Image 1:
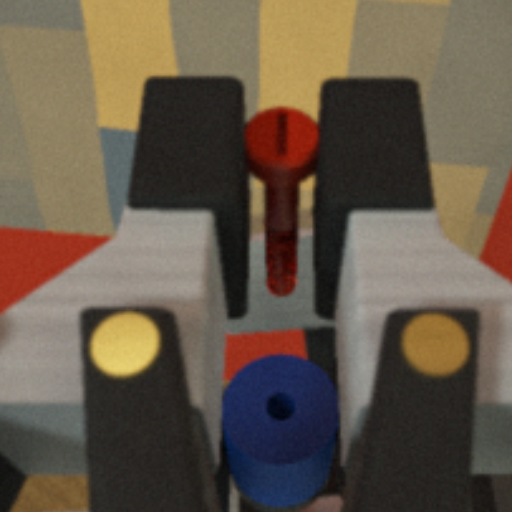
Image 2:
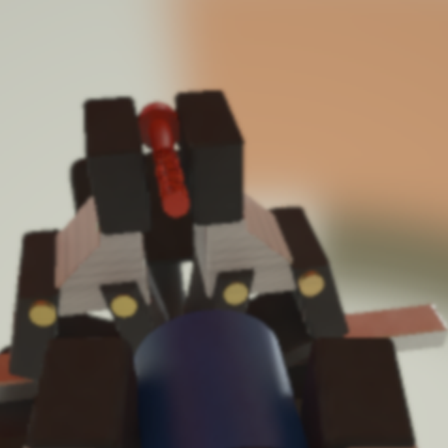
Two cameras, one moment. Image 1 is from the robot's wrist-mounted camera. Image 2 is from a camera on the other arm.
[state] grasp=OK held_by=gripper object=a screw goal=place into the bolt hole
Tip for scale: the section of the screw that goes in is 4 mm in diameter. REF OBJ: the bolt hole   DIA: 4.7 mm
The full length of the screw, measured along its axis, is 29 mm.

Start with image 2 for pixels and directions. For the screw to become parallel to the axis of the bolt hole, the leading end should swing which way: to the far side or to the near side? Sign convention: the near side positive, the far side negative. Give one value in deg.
-6

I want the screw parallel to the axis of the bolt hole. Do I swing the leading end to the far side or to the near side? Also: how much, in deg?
Far side, 6 degrees

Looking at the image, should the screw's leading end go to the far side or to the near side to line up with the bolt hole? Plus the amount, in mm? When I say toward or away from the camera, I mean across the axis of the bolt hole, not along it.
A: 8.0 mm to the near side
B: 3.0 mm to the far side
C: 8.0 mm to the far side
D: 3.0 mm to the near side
B

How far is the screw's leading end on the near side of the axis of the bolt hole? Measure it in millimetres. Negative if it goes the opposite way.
3.0
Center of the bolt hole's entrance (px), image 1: [280, 406]
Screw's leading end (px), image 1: [281, 283]
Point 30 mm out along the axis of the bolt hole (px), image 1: [281, 303]
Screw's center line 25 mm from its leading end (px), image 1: [281, 163]
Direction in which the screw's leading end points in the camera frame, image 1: [-0.02, 0.54, 0.84]
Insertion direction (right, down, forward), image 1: [-0.02, 0.62, 0.78]
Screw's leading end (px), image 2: [176, 204]
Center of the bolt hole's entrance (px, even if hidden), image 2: [206, 365]
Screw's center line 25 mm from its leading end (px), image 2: [160, 133]
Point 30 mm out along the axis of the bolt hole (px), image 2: [177, 221]
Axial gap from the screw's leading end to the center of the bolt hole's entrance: 29.8 mm
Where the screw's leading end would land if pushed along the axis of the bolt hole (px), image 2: [206, 348]
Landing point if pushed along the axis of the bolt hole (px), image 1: [280, 388]
